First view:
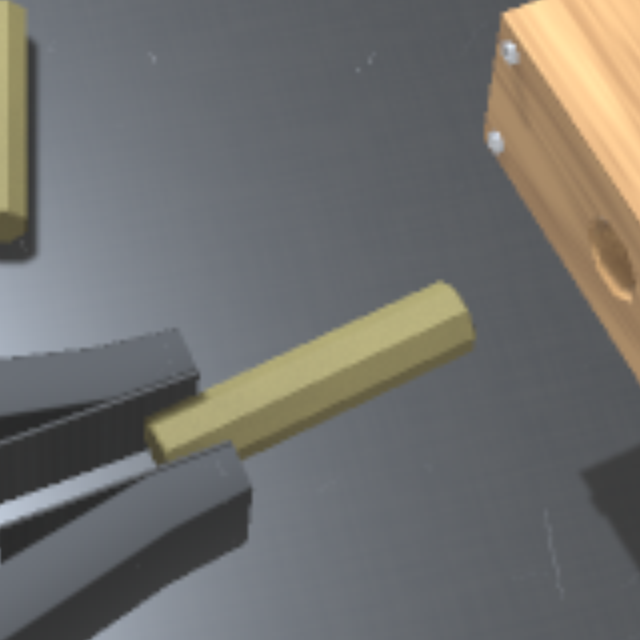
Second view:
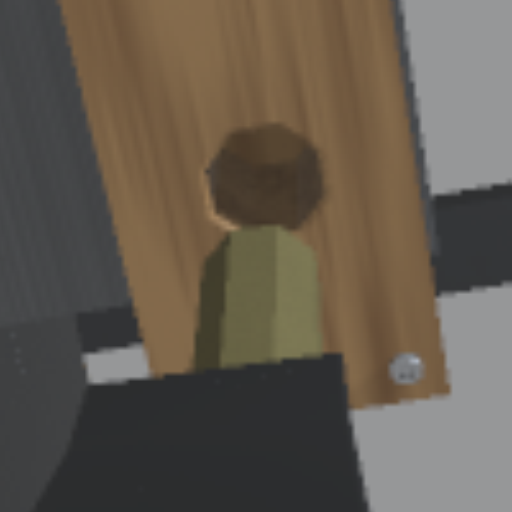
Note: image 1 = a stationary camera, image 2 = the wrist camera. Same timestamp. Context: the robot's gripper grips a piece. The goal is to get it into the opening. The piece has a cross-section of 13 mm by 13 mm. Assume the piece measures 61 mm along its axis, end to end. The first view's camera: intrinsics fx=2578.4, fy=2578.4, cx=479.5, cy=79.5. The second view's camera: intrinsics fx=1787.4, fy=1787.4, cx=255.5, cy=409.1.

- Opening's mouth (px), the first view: (611, 258)
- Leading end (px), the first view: (458, 314)
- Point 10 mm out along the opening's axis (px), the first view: (565, 277)
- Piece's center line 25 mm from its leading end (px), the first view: (338, 371)
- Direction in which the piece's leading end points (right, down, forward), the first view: [0.86, -0.38, 0.34]
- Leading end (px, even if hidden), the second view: (261, 276)
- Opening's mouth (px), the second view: (265, 184)
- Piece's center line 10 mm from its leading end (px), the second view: (260, 317)
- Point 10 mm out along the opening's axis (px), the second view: (265, 214)
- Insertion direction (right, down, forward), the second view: [0.01, -0.49, 0.87]
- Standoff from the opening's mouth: 31.7 mm
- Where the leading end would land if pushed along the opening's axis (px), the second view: (262, 174)
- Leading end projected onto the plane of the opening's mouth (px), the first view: (607, 252)
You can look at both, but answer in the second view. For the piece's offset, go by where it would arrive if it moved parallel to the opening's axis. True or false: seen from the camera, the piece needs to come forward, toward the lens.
False
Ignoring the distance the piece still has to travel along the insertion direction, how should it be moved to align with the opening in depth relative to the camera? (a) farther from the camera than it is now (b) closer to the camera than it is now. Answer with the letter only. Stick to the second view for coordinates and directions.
a
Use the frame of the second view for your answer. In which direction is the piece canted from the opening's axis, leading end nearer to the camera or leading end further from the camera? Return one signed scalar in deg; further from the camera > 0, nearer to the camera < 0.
-2
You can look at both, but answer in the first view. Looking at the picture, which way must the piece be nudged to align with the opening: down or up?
Down
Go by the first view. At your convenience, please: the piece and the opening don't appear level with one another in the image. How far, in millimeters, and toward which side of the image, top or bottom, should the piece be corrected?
Toward the bottom, 1.3 mm
